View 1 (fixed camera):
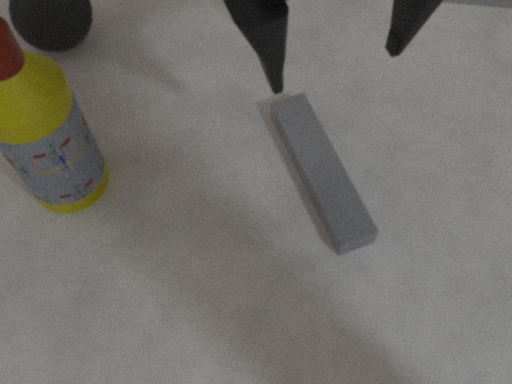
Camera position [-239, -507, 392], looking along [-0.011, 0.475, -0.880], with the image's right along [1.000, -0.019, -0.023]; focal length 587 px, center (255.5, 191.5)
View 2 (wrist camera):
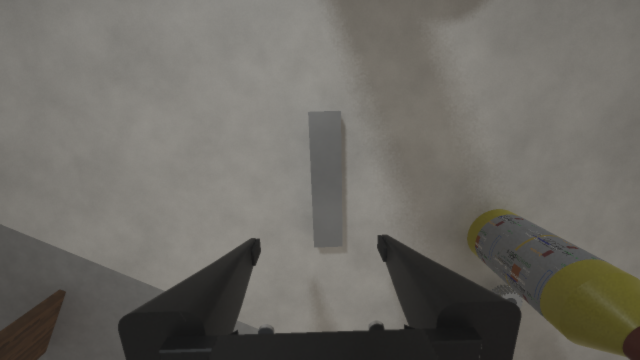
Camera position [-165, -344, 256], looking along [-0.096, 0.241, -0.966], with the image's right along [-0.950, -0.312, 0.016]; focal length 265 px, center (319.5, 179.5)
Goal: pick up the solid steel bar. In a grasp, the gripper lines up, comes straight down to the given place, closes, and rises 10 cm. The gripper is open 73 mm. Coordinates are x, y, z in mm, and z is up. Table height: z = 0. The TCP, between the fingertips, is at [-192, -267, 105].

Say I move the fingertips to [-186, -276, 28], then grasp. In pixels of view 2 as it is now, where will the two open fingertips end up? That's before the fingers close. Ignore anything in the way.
[274, 191] and [355, 189]

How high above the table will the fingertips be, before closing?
28 mm

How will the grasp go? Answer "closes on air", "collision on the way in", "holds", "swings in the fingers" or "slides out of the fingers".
closes on air
